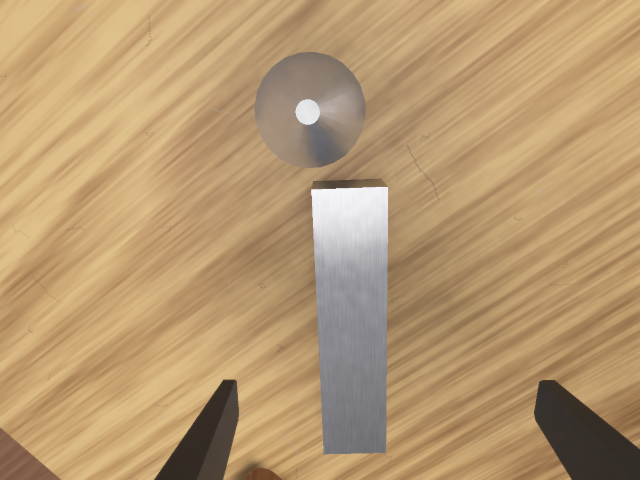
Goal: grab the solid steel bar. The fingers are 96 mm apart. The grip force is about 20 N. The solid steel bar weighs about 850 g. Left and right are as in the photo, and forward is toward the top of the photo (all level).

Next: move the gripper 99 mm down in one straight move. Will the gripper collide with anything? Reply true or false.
true

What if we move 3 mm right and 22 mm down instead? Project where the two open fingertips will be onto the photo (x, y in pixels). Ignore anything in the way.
(257, 358) and (515, 358)

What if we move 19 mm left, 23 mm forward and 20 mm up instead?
(147, 371) and (514, 371)
